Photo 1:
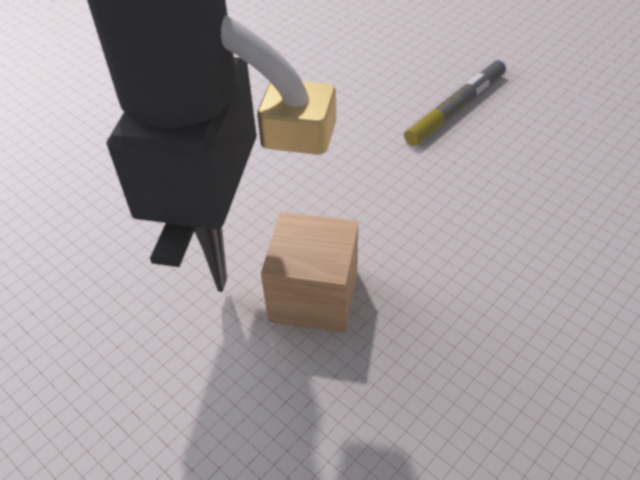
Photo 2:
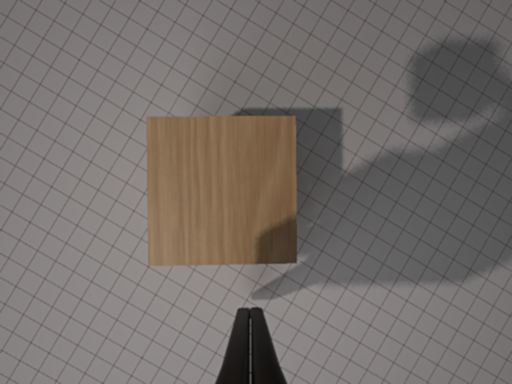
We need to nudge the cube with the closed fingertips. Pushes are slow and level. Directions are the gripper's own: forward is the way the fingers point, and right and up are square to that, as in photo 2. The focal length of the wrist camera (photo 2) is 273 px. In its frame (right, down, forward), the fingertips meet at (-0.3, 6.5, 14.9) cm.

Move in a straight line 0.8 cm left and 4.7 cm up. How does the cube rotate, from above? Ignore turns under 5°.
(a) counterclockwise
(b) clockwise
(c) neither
c

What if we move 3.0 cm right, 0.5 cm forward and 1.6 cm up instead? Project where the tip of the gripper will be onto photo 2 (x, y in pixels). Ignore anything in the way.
(301, 277)
